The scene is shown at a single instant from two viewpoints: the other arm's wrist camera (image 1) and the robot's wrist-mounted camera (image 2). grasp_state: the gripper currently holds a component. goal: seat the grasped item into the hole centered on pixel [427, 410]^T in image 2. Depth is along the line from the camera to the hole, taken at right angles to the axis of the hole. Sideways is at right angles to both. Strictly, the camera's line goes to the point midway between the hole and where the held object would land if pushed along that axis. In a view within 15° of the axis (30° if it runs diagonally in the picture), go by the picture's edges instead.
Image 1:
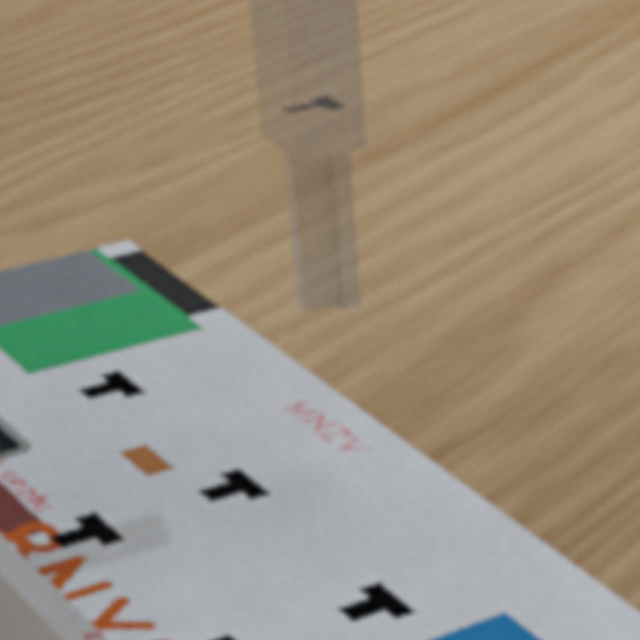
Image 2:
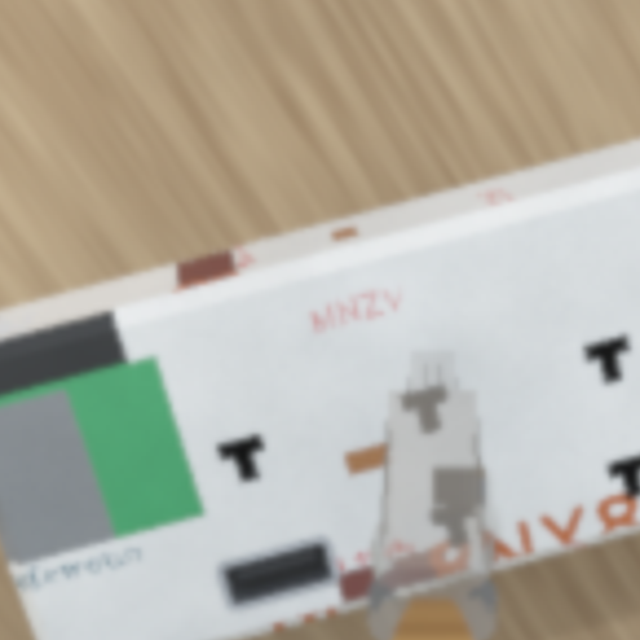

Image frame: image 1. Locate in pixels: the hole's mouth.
(230, 488)
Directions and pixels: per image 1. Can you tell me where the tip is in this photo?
(325, 304)
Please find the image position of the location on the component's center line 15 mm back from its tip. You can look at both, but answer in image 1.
(312, 130)
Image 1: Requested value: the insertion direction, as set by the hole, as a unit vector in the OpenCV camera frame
[-0.04, 0.80, 0.60]
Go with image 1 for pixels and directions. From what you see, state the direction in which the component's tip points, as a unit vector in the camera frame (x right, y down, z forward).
[0.07, 0.86, 0.51]
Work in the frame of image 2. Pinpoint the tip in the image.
(432, 371)
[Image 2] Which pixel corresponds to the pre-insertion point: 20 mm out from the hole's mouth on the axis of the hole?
(454, 466)
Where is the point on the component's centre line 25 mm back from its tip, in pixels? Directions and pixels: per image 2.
(432, 461)
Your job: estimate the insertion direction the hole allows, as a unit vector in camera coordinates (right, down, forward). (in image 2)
[-0.14, -0.45, 0.88]
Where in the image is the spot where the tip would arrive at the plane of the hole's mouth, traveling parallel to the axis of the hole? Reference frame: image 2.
(412, 332)
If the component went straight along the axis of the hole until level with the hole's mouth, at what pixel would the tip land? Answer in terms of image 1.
(319, 463)
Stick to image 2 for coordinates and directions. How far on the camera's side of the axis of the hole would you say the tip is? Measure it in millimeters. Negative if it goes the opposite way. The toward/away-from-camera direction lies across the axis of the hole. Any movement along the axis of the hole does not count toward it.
9.1
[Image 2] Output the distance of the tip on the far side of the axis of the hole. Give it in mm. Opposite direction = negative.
-9.1
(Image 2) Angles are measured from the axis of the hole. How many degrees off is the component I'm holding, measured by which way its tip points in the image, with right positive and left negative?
9°
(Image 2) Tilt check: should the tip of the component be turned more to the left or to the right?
left
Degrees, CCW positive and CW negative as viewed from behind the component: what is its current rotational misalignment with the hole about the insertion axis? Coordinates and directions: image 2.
-13°
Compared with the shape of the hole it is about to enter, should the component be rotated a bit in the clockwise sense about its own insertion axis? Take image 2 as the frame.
No
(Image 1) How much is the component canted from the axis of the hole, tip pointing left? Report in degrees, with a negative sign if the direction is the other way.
-6
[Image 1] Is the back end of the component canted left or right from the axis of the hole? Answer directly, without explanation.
Left
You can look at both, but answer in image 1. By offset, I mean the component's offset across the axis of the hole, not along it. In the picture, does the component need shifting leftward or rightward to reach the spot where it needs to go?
It needs shifting leftward.
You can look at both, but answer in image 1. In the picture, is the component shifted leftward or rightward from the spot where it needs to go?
It's shifted rightward.
